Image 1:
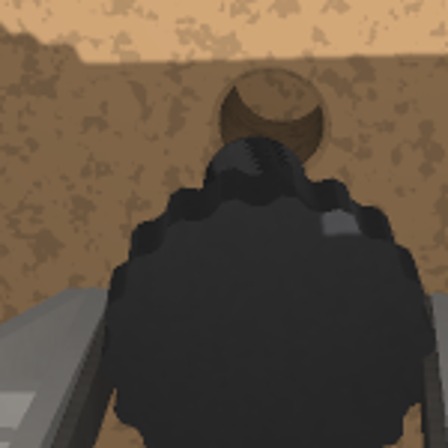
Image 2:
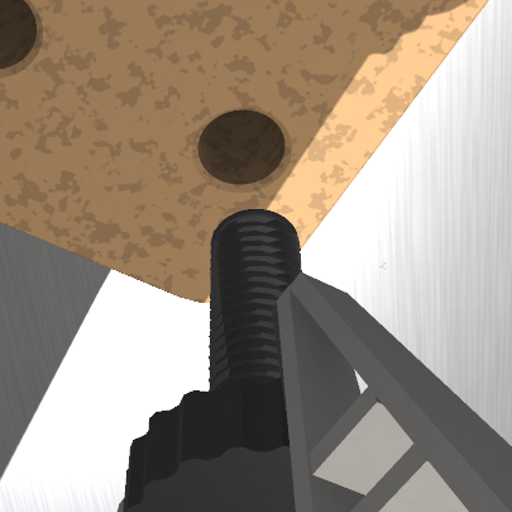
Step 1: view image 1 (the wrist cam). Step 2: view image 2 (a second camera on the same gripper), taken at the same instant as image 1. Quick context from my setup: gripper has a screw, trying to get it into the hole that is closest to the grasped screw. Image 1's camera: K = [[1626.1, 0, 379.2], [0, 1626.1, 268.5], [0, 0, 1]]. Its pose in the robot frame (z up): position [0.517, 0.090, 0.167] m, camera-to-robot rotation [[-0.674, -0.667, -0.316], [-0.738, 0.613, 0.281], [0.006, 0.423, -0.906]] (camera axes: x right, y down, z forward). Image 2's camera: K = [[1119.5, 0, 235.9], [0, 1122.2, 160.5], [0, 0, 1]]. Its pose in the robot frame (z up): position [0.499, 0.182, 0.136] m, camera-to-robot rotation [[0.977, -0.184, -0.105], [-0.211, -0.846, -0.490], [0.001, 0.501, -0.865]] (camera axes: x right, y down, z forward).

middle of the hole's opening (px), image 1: (271, 125)
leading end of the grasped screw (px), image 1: (254, 184)
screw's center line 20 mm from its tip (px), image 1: (263, 284)
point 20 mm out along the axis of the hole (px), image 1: (255, 200)
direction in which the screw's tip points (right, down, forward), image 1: [-0.10, -0.37, 0.93]
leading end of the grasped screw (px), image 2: (255, 241)
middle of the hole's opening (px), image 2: (242, 151)
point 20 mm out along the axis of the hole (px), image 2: (258, 274)
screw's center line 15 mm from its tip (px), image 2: (259, 366)
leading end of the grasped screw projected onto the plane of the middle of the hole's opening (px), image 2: (242, 148)
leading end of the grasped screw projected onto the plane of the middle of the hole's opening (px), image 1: (267, 127)
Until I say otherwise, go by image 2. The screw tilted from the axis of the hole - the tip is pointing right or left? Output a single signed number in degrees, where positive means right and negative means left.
3.9
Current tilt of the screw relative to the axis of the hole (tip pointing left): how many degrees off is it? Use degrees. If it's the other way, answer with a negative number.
-3.9
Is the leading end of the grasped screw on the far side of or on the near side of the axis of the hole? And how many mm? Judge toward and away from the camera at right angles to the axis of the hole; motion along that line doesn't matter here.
0.4 mm to the near side
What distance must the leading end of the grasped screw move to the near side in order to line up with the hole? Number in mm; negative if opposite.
-0.4
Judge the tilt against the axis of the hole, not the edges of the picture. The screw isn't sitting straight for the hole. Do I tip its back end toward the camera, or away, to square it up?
Toward
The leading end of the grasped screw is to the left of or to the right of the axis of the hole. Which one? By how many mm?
0.1 mm right
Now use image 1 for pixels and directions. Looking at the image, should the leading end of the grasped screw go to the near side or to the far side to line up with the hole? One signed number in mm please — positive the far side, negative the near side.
-0.2
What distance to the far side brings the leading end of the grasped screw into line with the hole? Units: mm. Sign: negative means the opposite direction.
-0.2
